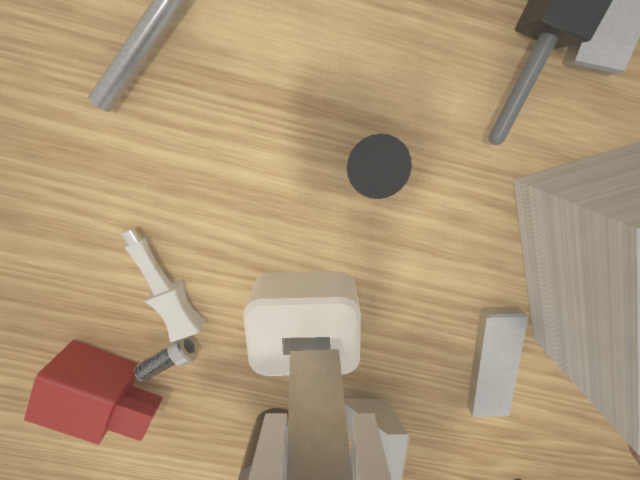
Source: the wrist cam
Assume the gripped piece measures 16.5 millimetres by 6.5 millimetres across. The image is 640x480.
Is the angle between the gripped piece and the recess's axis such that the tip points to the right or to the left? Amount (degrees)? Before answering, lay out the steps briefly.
Tip at (314,353)
30 mm back along its center line: (318,445)
If it were straight, that would be at (312,427)
The difference has a component of 6.6 px to the right
At about 3.7 px/mm, that's 6.6 / 3.7 = 1.8 mm
Its back end leans asin(1.8 / 30) = 3° that way, so its tip points to the left
Final answer: Left, 3 deg

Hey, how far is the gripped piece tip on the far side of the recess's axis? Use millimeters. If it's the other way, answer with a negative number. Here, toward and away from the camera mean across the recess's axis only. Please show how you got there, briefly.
Tip at (314,353), recess at (306,346)
Gap along the axis ≈ 6.5 mm
Pushed straight in, it lands at (314,342)
Its miss has a component of 4.2 px nearer to the camera
Scale that way ≈ 2.32 px/mm
Offset = 4.2 / 2.32 = 1.8 mm
Final answer: -1.8

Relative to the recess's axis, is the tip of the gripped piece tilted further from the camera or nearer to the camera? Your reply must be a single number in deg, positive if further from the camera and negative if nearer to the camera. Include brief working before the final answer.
Tip at (314,353)
30 mm back along its center line: (318,445)
If it were straight, that would be at (312,427)
The difference has a component of 22.3 px further from the camera
At about 2.76 px/mm, that's 22.3 / 2.76 = 8.1 mm
Its back end leans asin(8.1 / 30) = 16° that way, so its tip points nearer to the camera
Final answer: -16
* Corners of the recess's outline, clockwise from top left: (281,337), (330,336), (330,353), (283,354)
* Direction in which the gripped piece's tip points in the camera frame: [-0.05, -0.59, 0.80]
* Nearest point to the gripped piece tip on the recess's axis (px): (305,357)
